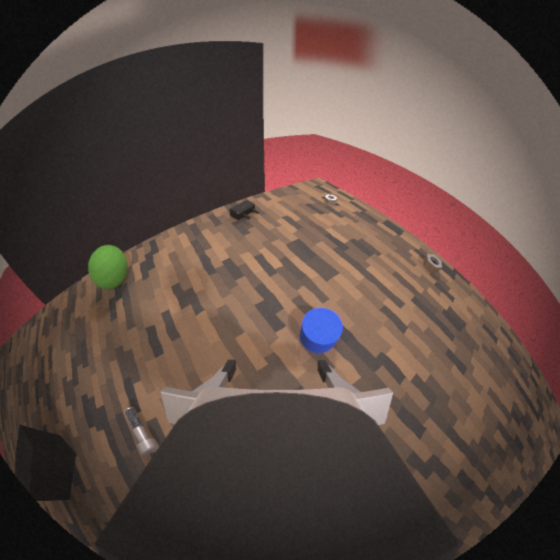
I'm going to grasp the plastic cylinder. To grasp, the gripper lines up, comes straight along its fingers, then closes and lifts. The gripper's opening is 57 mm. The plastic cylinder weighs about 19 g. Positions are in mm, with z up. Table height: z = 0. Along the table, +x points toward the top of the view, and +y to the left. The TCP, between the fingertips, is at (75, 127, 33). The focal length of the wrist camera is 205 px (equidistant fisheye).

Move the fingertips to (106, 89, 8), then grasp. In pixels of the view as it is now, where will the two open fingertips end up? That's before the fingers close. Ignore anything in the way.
(288, 339) and (351, 337)

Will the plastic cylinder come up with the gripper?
Yes

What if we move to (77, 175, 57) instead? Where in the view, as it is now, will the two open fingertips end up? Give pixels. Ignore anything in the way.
(162, 343) and (245, 351)

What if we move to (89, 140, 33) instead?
(221, 345) and (299, 347)
